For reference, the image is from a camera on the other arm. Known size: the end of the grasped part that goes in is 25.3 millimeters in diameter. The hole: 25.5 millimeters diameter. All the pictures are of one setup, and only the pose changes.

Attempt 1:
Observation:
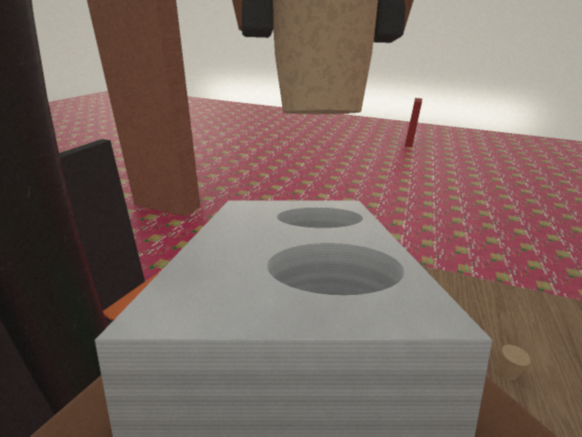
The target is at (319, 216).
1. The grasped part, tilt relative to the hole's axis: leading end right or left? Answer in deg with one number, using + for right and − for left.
0.0
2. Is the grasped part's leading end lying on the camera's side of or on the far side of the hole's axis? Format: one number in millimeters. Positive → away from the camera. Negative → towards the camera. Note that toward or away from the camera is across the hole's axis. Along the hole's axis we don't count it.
0.0

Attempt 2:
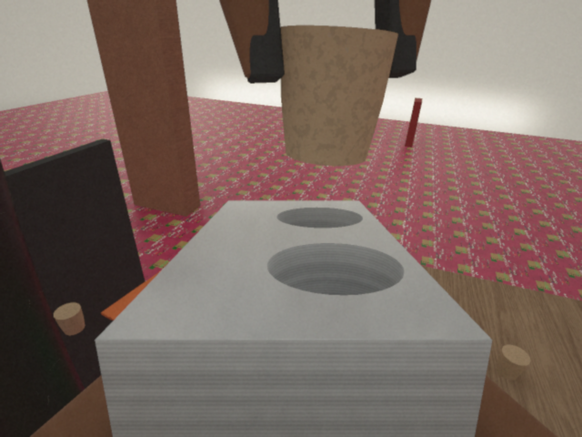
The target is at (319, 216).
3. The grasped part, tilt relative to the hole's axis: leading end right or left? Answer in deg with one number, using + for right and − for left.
-4.2
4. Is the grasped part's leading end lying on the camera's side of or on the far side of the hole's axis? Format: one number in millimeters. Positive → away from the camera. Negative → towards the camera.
-5.8

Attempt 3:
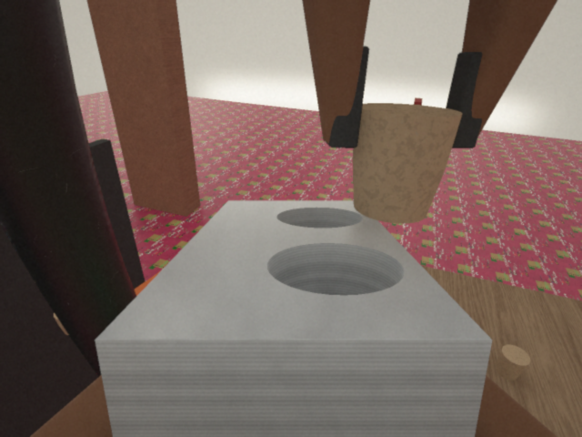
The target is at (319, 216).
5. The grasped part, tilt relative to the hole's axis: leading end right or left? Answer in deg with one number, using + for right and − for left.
-4.1
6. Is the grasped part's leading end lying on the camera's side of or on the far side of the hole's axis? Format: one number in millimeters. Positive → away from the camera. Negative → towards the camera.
5.3

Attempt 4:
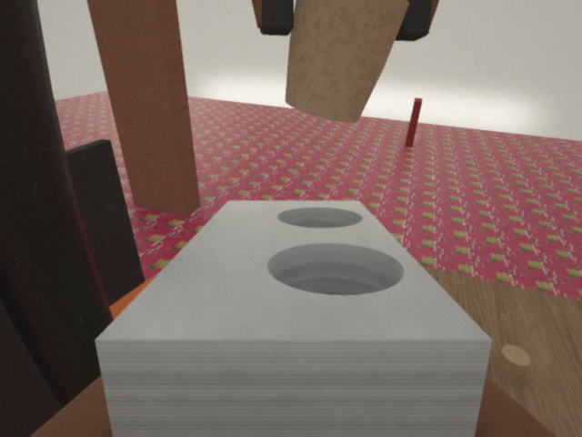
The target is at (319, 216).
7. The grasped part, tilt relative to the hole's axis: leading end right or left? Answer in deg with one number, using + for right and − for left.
-14.5
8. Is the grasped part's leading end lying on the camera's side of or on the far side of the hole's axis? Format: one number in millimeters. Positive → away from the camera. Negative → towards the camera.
2.4

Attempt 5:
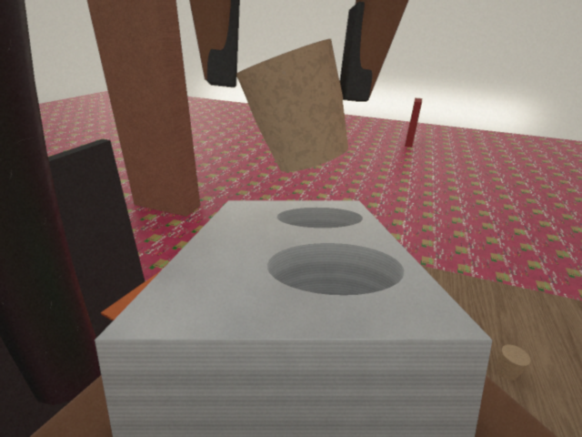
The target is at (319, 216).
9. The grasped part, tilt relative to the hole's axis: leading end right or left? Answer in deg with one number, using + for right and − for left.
17.7
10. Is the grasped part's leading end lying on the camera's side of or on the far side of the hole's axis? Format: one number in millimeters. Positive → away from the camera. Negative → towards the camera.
5.6

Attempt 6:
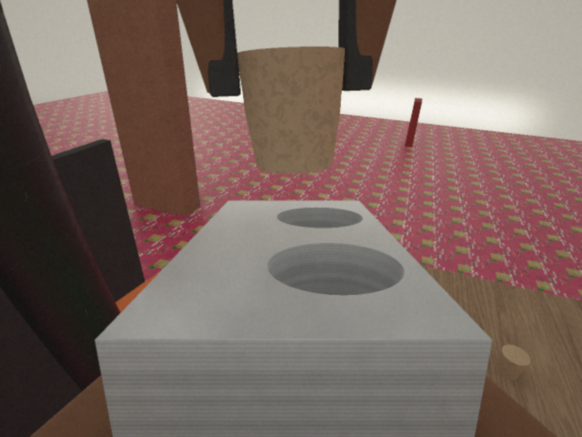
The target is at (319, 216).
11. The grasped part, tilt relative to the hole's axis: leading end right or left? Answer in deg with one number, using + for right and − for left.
1.7
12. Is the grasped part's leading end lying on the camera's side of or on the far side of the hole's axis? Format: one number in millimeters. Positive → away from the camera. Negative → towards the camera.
-0.9

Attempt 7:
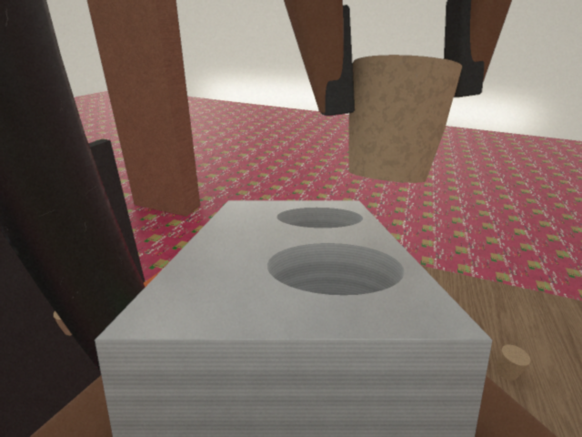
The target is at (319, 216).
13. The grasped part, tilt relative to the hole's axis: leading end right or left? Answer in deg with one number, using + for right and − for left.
-5.3

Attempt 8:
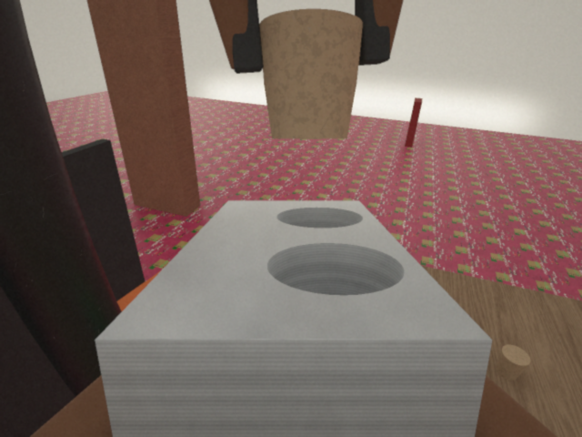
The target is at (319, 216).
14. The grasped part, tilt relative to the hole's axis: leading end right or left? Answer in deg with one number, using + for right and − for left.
0.0
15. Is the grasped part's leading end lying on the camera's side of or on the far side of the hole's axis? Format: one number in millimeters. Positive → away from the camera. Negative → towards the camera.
1.9
